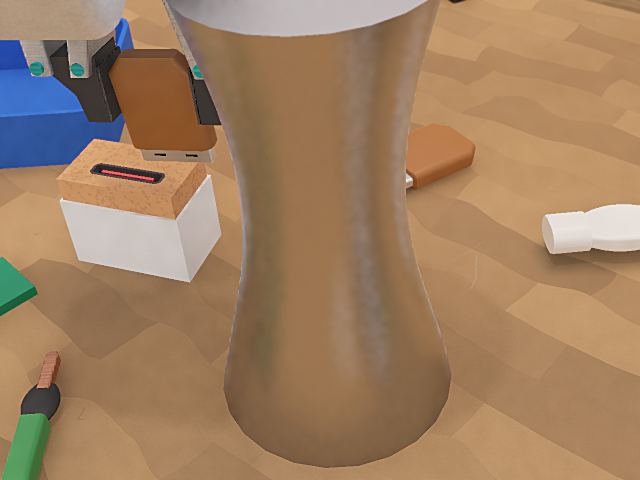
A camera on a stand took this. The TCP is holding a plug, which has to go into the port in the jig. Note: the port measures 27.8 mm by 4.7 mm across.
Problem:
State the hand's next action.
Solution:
Tilt the plug's top 4° to the right, pivoting on its bottom. Roll it 6° clockwise, as seen from its top. Move the plug 19.8 mm to the left and 13.7 mm further from the camera. Then guide it straight in.
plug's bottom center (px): (180, 158)
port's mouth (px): (127, 173)
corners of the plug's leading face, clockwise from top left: (147, 153), (217, 155), (214, 163), (142, 161)
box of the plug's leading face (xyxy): [142, 153, 217, 163]
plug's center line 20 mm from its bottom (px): (165, 111)
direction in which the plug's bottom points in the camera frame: [0.13, 0.73, 0.67]
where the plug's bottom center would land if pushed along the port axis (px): (185, 182)
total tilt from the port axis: 5°
